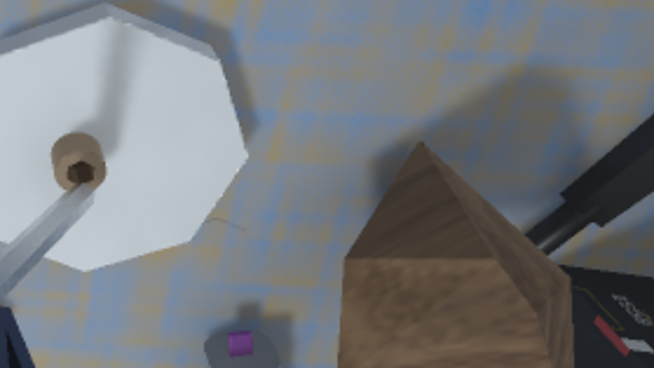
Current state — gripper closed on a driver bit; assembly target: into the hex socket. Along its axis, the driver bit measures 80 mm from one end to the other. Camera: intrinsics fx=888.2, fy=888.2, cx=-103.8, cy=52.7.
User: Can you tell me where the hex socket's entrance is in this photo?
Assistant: (80, 173)

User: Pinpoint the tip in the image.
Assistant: (83, 194)

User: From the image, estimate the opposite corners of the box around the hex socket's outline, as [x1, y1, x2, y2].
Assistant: [66, 161, 94, 185]

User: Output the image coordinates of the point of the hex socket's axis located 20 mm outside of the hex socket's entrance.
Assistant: (94, 232)

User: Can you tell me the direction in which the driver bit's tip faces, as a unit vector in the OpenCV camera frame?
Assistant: [0.46, -0.13, 0.88]

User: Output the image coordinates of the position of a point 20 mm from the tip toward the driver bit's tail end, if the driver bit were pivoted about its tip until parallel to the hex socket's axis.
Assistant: (97, 256)

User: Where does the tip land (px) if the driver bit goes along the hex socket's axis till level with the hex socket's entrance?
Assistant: (81, 183)

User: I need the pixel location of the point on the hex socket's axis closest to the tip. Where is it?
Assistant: (83, 183)

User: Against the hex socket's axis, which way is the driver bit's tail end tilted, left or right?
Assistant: left

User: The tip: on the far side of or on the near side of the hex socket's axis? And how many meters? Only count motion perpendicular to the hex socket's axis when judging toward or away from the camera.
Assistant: 0.0026 m to the far side

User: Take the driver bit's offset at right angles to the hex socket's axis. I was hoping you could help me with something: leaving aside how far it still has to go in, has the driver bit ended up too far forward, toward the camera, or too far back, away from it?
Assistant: back

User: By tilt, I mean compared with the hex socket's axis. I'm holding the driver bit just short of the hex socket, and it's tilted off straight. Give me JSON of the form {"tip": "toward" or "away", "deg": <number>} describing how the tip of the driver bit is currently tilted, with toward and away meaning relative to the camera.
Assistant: {"tip": "away", "deg": 22.7}

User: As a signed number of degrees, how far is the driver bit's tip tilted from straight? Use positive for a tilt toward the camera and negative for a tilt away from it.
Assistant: -22.7°
